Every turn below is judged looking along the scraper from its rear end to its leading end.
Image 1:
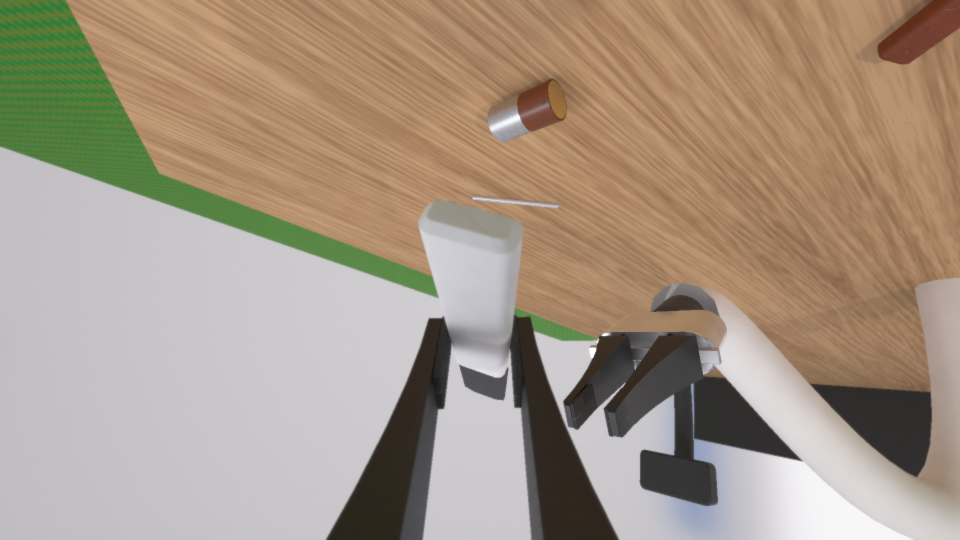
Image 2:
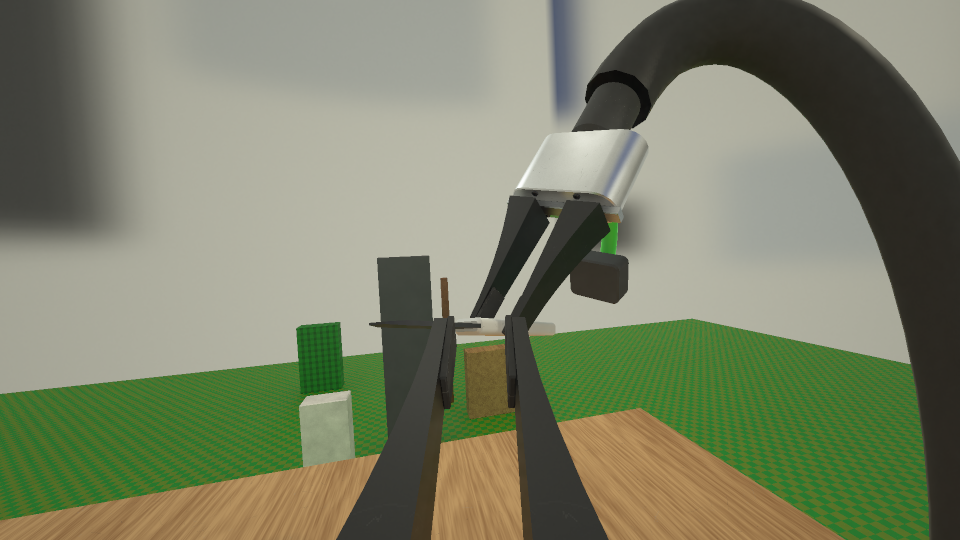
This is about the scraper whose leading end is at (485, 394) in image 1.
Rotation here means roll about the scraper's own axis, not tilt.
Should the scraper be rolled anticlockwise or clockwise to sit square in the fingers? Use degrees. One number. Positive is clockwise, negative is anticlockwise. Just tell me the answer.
-20

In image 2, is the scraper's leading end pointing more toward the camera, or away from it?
toward

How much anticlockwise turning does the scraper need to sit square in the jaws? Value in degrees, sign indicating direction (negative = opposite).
+20

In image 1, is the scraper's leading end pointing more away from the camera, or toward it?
away
